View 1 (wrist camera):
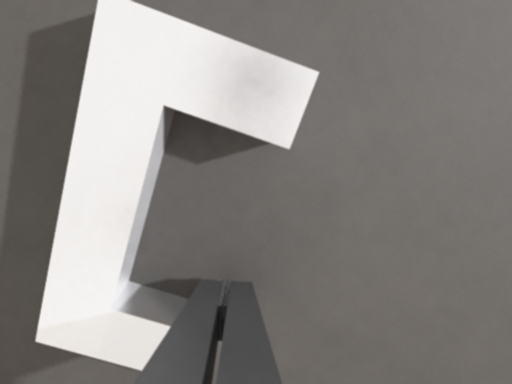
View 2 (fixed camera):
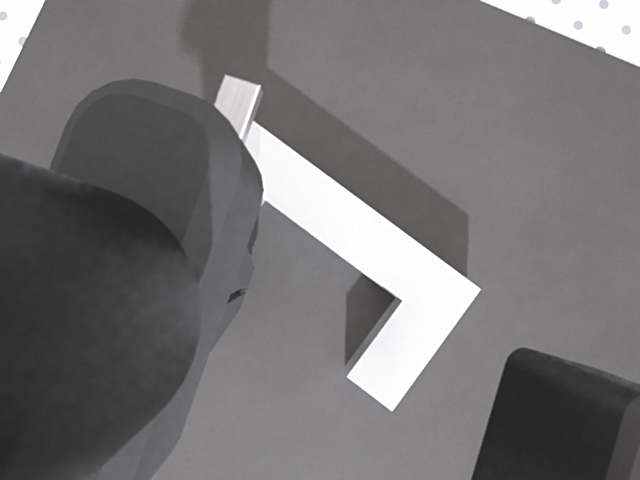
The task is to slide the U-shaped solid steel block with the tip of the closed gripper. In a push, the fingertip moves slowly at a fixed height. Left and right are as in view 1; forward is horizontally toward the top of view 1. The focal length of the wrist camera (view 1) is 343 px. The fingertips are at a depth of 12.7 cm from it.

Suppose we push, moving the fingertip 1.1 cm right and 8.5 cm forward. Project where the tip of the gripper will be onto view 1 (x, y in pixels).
(255, 47)

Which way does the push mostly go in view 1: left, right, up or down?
up

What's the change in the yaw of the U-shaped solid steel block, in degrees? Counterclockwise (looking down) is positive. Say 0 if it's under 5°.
19
